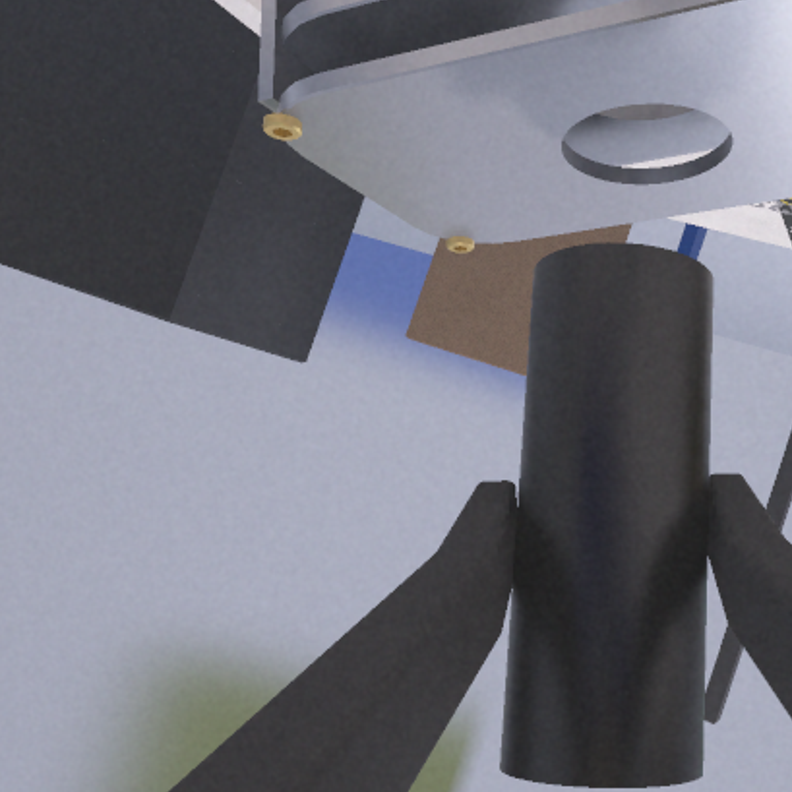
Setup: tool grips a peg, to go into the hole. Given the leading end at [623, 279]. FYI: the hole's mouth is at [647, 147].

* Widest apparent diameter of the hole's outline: 172 px
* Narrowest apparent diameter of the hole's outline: 80 px
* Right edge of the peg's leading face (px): [713, 282]
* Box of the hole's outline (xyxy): [561, 103, 732, 184]

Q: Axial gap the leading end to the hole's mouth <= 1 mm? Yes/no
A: No
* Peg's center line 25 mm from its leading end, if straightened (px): [628, 425]
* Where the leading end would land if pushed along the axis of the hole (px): [618, 123]

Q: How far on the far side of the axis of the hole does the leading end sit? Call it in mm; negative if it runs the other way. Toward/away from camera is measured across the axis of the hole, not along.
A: -9.5

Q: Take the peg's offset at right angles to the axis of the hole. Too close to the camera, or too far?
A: Too close.

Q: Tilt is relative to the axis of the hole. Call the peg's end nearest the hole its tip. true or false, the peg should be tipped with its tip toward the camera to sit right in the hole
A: true

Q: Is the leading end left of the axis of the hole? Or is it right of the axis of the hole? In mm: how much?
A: 4.9 mm left

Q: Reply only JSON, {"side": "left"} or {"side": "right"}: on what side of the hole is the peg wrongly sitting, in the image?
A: {"side": "left"}

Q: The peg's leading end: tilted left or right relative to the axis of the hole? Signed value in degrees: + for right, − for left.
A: 4

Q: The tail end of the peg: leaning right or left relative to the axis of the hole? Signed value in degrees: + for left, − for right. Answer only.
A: 4
